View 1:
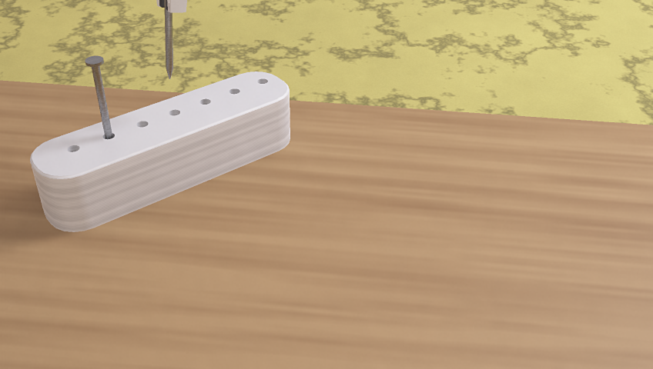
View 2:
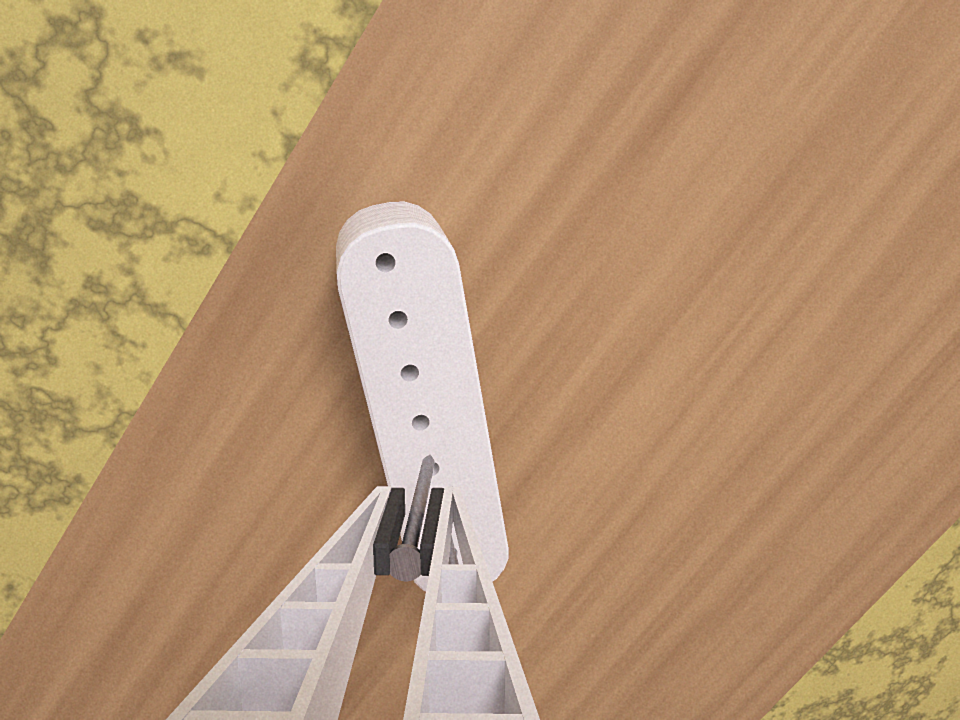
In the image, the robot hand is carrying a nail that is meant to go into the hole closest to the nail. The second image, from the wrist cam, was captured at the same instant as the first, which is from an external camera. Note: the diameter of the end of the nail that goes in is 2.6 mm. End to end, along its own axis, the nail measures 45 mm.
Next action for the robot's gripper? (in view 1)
Tilt the nail's back end 6 degrees left and 14 degrees toward the camera, pivoting on its leading end. Then slide it straight in.
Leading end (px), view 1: (169, 79)
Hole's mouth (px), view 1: (174, 112)
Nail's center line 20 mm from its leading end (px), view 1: (168, 22)
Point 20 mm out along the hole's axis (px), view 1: (168, 63)
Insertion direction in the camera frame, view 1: [-0.01, 0.80, 0.60]
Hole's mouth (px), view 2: (420, 422)
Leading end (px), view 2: (430, 455)
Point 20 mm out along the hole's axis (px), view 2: (431, 468)
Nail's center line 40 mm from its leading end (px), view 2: (408, 548)
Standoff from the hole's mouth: 14.1 mm
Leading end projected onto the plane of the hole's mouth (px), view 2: (422, 423)
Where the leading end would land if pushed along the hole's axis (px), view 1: (174, 113)
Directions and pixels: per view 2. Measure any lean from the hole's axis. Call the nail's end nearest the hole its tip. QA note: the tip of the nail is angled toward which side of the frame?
Right
